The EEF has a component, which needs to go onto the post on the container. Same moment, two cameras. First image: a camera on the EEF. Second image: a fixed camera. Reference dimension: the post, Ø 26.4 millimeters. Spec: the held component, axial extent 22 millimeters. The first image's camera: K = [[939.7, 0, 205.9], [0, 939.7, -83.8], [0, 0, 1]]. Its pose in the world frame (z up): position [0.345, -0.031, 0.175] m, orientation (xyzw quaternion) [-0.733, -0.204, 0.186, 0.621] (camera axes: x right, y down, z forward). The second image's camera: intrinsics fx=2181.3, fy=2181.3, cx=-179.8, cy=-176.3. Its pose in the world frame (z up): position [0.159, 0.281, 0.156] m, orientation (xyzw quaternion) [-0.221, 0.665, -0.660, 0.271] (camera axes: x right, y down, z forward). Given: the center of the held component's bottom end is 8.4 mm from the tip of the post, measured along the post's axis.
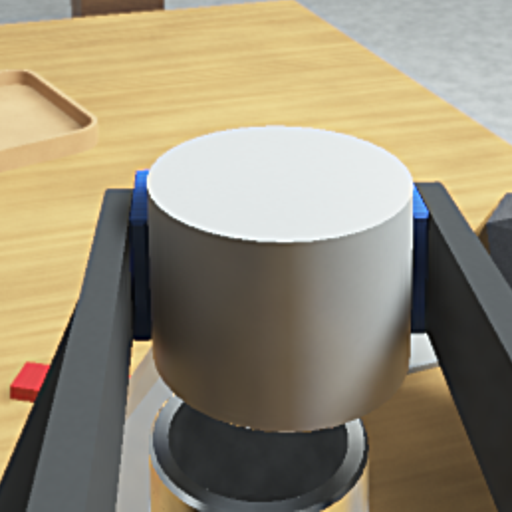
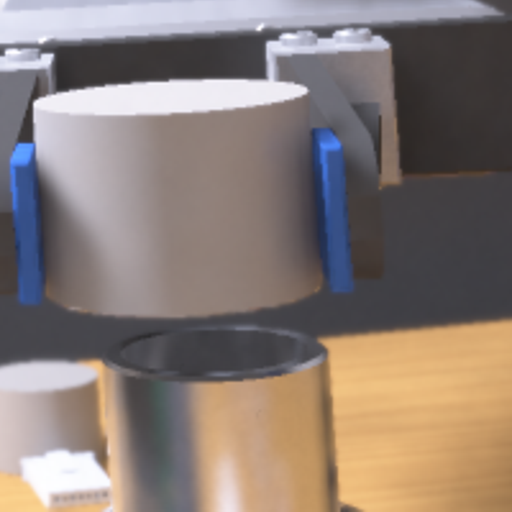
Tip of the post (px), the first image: (257, 432)
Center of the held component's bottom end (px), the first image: (279, 344)
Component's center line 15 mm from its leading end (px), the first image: (278, 231)
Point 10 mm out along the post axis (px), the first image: (256, 357)
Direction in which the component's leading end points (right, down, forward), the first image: [0.02, 0.99, 0.16]
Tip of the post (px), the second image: (213, 350)
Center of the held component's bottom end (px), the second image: (182, 287)
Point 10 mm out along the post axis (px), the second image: (207, 265)
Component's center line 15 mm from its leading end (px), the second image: (173, 158)
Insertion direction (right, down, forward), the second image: [0.07, 1.00, -0.02]
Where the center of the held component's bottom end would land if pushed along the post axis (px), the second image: (188, 360)
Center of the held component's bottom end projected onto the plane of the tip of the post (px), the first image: (280, 406)
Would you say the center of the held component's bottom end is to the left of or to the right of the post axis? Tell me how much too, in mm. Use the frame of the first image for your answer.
Right, 2.8 mm
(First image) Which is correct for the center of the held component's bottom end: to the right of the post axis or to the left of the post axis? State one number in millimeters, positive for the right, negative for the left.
2.8
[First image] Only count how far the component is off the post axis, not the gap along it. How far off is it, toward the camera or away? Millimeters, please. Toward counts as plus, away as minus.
-4.9 mm
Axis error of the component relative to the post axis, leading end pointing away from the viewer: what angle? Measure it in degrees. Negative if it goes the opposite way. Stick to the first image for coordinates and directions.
0
